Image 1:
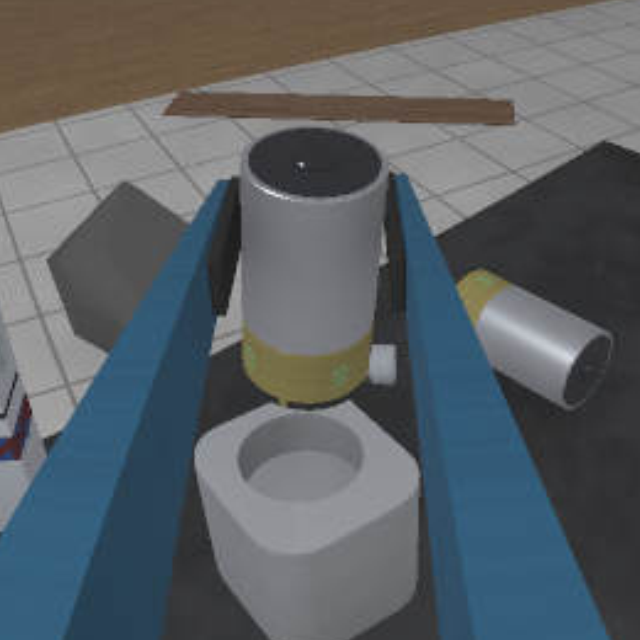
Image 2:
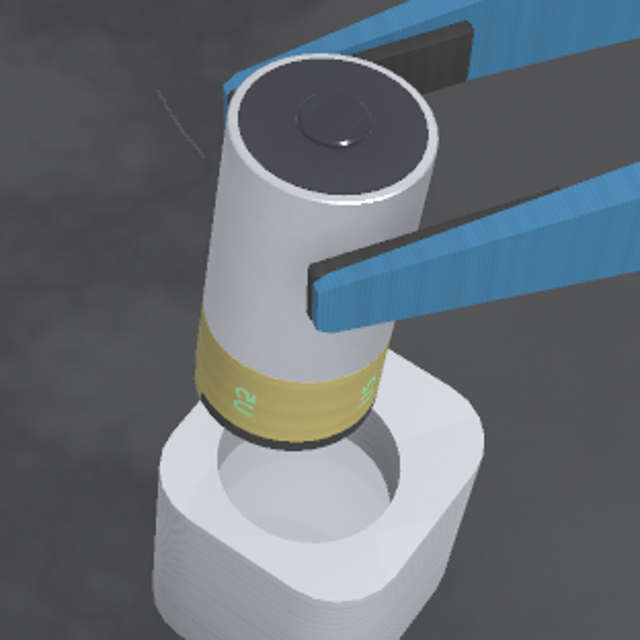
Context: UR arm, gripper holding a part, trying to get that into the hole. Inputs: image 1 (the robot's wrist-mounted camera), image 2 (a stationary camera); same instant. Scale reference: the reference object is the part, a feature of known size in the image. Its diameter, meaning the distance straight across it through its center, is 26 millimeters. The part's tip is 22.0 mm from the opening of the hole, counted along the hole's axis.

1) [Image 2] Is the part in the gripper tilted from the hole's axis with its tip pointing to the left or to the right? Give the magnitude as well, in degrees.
1° left
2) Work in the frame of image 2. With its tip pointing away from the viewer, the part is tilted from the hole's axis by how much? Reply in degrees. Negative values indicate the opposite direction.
-7
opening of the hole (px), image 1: (300, 455)
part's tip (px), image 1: (305, 366)
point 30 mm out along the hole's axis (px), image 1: (290, 351)
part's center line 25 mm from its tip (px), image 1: (309, 272)
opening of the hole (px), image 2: (308, 461)
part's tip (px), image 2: (285, 379)
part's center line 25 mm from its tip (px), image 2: (307, 261)
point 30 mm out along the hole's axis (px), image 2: (328, 353)
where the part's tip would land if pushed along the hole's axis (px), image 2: (273, 456)
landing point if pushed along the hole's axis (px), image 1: (312, 440)
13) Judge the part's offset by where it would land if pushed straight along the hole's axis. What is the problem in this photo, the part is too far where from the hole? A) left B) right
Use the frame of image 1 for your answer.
B
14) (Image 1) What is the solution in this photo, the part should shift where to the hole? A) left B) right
A
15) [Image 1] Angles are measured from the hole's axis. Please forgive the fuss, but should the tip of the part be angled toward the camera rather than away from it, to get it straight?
Yes
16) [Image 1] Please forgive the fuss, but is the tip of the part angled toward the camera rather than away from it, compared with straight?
No
